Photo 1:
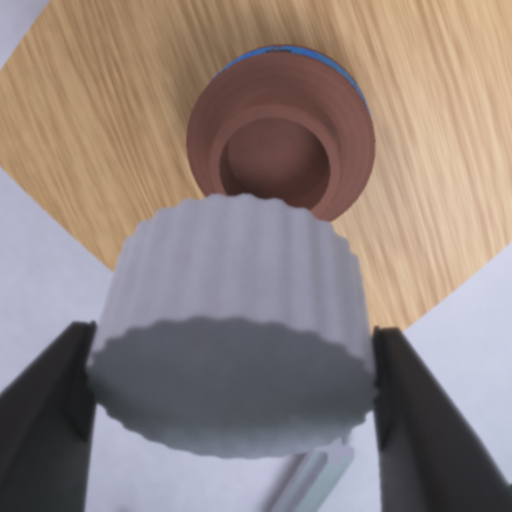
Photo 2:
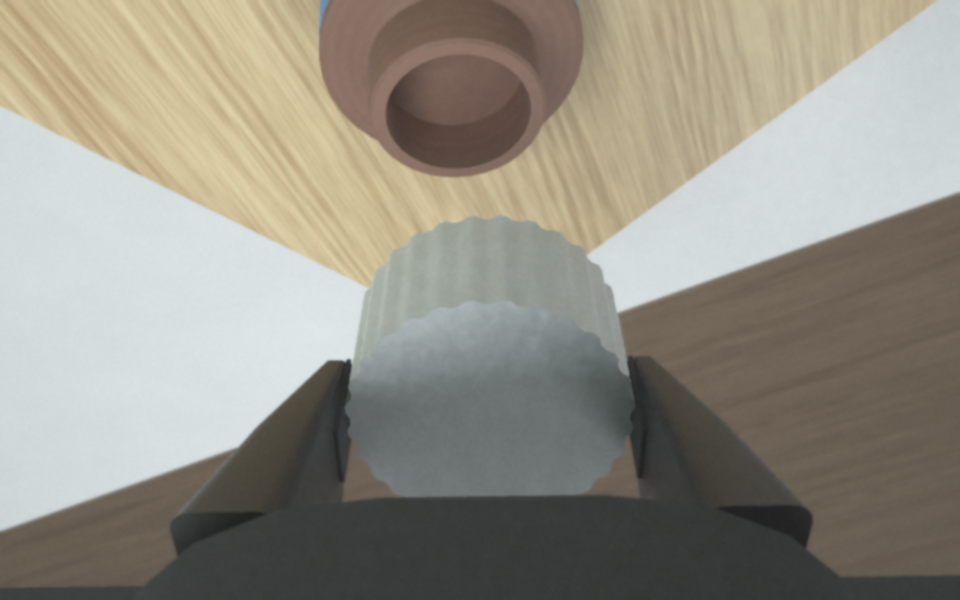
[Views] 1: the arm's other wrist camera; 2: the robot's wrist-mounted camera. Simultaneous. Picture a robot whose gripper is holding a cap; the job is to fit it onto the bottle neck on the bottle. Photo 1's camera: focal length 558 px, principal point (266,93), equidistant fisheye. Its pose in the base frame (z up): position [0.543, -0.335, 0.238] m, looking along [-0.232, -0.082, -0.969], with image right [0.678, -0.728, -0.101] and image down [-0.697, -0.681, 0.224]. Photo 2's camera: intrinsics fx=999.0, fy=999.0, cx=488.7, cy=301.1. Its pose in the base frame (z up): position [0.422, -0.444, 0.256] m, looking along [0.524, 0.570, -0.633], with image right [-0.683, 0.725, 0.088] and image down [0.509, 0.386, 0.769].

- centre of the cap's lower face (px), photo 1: (238,287)
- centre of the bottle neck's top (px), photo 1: (274,171)
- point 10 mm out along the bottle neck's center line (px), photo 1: (270,187)
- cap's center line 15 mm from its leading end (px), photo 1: (232,369)
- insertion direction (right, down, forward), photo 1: [0.10, -0.22, 0.97]
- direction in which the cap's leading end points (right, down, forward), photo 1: [0.02, -0.48, 0.88]
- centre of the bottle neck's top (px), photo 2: (458,114)
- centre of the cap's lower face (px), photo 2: (489,326)
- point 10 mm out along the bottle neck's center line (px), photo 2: (462,152)
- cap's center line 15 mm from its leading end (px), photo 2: (489,392)
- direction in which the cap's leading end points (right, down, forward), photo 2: [-0.01, -0.57, 0.82]
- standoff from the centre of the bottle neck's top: 48.8 mm
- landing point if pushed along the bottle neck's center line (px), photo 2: (464,111)
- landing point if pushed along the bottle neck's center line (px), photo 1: (269,174)
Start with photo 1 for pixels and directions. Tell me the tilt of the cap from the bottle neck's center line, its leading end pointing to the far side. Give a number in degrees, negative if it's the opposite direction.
-14.5
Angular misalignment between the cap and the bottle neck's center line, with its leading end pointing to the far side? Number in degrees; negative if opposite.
-14.5
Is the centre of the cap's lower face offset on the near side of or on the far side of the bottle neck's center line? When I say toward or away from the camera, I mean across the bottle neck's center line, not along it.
far side
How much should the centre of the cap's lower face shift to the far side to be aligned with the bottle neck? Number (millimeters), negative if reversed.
-0.9
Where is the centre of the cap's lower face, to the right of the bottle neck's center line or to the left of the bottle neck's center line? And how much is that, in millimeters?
0.9 mm left
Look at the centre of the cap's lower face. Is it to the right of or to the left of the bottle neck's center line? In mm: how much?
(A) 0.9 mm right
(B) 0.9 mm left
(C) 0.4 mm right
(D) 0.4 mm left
B
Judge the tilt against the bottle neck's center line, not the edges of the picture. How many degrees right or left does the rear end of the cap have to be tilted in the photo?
8.0° left.
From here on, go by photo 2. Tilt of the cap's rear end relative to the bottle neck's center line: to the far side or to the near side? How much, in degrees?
16.2° to the near side
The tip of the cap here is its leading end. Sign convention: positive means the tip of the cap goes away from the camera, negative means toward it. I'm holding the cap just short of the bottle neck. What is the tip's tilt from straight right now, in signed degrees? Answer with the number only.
16.2
